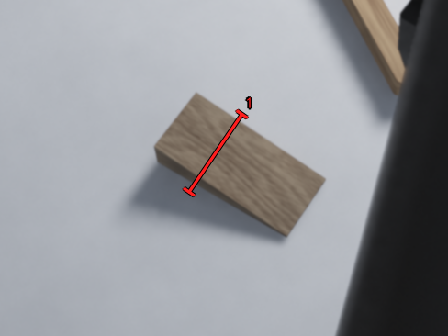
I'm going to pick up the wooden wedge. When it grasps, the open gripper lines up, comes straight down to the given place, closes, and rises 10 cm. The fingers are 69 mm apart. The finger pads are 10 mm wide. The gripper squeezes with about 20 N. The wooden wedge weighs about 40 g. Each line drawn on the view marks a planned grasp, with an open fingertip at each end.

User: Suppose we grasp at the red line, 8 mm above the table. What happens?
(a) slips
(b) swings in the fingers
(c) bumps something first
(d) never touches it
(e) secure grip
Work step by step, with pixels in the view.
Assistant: Open fingertips: (189, 191) and (242, 114)
Way in: clear.
The fingers overlap it by 10 mm from their tips.
Width at the pads: 49 mm
Once gripped, the pads press on it head-on.
Weight: about 40 g
Center of mass: (224, 156), 6 mm horizontally from the middle of where it's gripped
The pads can hold that.
Answer: e
